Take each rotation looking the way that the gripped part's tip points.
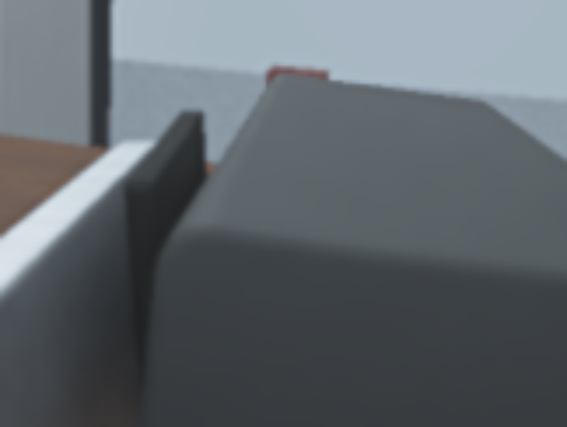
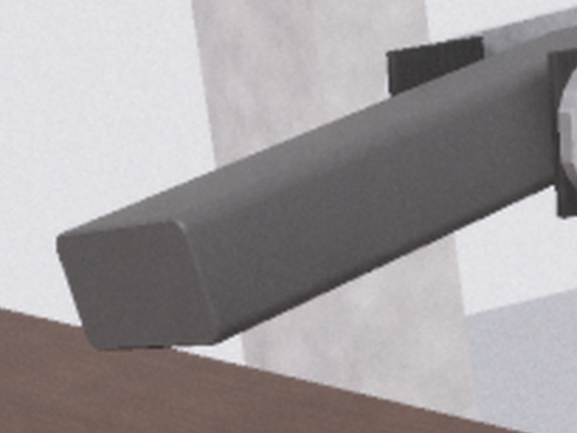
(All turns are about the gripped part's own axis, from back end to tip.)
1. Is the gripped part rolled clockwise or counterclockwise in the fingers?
clockwise
